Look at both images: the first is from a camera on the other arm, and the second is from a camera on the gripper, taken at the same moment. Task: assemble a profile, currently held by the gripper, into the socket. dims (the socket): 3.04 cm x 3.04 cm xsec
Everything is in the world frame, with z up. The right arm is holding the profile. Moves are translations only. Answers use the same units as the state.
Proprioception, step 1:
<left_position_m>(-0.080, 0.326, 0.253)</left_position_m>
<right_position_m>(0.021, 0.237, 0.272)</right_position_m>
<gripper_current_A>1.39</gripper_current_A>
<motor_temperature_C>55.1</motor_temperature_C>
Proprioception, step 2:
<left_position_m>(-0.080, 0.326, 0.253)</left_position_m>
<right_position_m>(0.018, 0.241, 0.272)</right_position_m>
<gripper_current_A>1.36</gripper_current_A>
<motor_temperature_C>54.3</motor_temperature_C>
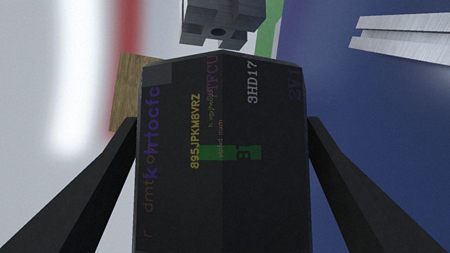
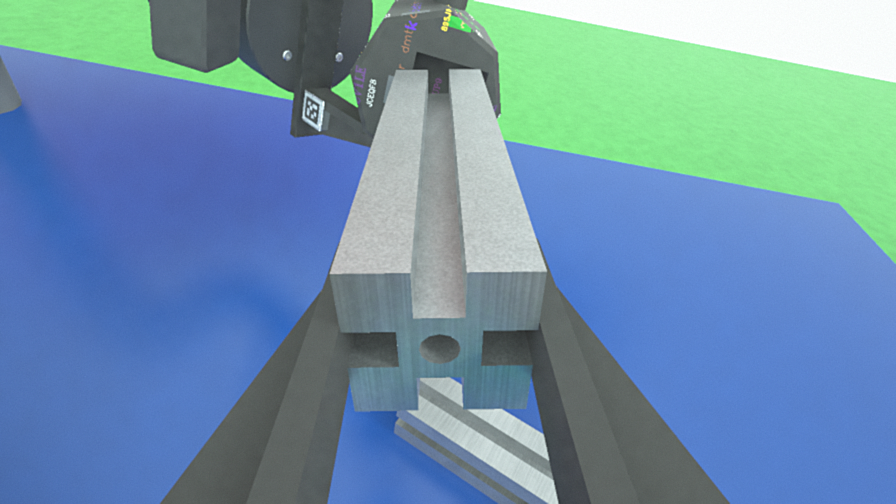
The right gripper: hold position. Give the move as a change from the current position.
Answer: (0.000, 0.000, 0.000)

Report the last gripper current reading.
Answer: 1.36 A
